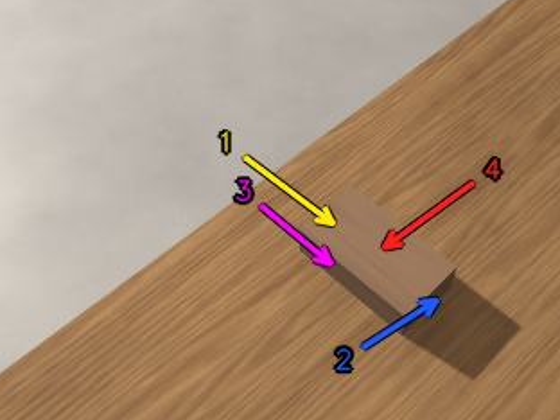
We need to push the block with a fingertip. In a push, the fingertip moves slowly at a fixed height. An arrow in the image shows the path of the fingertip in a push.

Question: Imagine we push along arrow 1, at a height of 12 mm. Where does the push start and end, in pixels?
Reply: From (245, 158) to (332, 223)

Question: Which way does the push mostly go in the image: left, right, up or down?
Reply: right

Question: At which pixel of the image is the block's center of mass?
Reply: (375, 258)

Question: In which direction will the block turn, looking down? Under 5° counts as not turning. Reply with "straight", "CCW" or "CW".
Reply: straight
